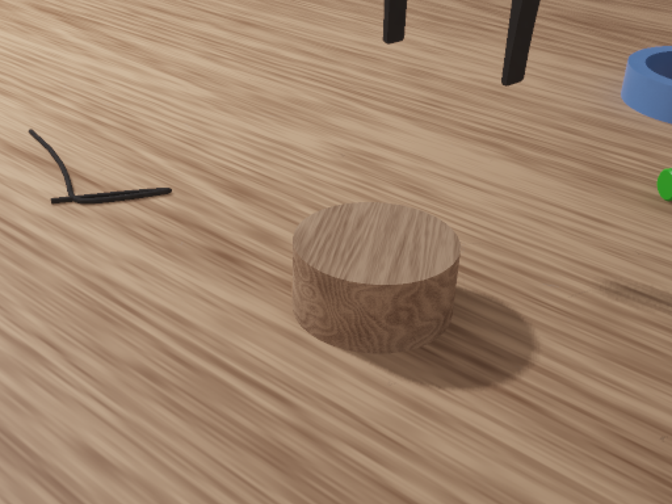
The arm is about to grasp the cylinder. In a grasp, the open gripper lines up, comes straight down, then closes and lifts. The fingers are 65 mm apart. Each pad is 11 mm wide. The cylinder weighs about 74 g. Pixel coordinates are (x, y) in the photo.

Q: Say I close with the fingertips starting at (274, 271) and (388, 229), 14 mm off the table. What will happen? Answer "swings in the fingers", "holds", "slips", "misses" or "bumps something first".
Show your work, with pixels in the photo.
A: Way in: clear.
The fingers overlap it by 19 mm from their tips.
They meet a corner or a slope.
That's too steep for friction to hold.
Answer: slips
